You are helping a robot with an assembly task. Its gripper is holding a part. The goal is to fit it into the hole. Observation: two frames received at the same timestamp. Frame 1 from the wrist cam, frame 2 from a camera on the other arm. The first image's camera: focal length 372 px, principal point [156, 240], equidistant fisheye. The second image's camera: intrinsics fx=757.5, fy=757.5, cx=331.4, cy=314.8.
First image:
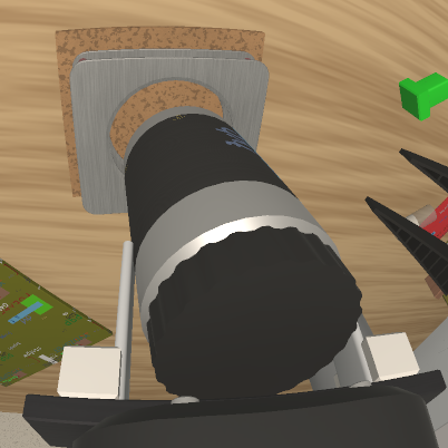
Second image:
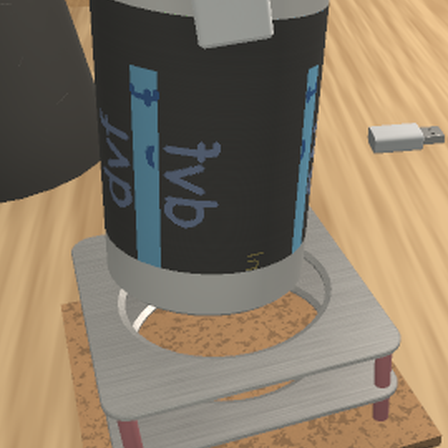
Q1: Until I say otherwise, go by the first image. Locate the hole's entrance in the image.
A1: [173, 140]
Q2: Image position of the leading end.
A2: [183, 162]
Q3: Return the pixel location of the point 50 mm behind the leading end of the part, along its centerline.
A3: [209, 218]
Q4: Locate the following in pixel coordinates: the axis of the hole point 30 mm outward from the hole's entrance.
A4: [184, 173]
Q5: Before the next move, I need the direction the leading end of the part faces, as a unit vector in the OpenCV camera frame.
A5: [-0.12, -0.57, 0.81]
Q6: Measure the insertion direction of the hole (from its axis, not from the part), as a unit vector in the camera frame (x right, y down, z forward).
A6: [-0.13, -0.67, 0.73]
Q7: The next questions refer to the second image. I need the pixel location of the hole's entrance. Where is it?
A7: [225, 289]
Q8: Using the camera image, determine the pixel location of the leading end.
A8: [206, 265]
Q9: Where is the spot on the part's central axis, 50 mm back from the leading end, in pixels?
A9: [209, 99]
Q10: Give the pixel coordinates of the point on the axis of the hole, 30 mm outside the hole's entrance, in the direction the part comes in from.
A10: [216, 204]
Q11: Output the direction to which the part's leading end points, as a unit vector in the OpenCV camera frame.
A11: [-0.11, 0.82, 0.56]
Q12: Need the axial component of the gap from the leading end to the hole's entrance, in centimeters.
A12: 1.23 cm
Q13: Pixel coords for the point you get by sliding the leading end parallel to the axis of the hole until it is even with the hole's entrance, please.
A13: [210, 299]
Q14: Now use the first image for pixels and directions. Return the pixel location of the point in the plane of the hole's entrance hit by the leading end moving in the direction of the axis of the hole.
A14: [178, 150]
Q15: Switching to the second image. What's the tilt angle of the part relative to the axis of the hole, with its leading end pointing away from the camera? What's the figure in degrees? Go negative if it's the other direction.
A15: -2
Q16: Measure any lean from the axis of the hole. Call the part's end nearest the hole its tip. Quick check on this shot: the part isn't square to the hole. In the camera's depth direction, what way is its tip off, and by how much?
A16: Toward the camera, 2°
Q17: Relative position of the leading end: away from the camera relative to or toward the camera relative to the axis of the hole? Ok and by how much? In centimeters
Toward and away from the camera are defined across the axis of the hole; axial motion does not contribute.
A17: toward, 0.40 cm
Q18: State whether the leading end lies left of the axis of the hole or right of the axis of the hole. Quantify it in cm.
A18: left, 0.49 cm
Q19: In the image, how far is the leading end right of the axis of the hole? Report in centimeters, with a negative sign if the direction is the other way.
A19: -0.49
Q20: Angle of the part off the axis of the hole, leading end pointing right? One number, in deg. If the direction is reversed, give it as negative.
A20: -7
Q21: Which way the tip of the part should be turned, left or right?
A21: It should be turned to the right.
